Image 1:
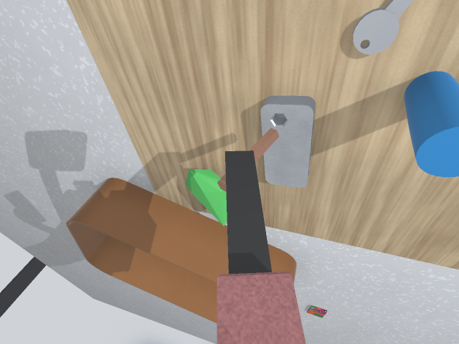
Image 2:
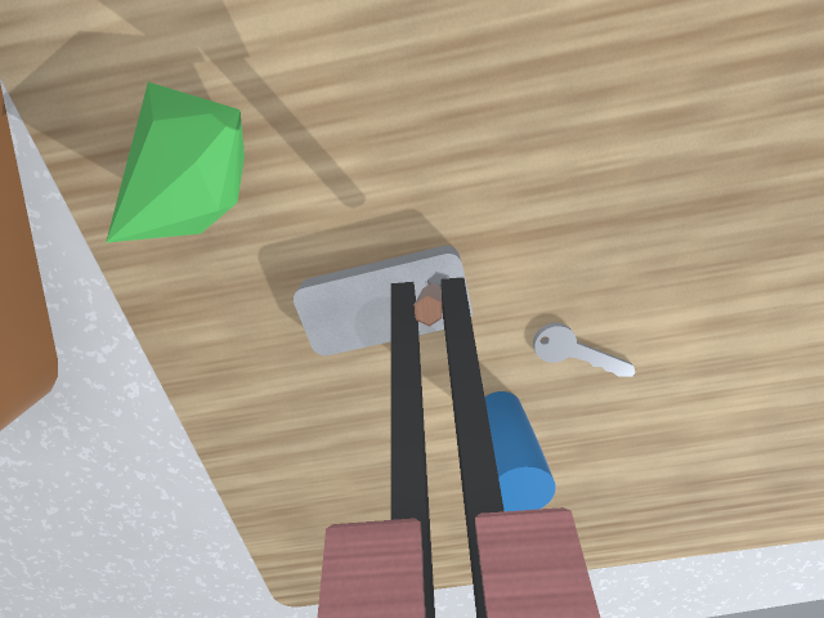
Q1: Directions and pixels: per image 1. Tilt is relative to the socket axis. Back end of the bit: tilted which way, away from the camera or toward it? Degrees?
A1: Away from the camera, 5°

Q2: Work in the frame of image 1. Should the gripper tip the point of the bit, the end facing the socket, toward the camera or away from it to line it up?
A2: Away from it

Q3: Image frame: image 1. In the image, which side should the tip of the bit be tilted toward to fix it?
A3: Left

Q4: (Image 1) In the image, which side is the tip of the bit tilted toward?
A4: Right

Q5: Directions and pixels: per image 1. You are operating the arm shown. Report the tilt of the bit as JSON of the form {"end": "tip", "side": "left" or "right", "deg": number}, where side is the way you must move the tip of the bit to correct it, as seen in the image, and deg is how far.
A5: {"end": "tip", "side": "left", "deg": 17}

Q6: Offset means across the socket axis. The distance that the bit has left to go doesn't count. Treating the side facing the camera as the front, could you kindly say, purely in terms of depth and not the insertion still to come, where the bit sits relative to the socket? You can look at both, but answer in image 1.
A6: Behind it

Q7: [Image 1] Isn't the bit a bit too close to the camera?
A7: No

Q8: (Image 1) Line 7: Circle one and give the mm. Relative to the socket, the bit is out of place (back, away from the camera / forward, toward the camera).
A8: Back, away from the camera, 2.7 mm

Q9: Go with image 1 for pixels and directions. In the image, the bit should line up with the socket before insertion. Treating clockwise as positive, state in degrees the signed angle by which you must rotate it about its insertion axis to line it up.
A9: -9°

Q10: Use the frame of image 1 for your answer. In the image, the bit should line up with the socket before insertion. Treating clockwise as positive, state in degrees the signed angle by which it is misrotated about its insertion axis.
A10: +9°
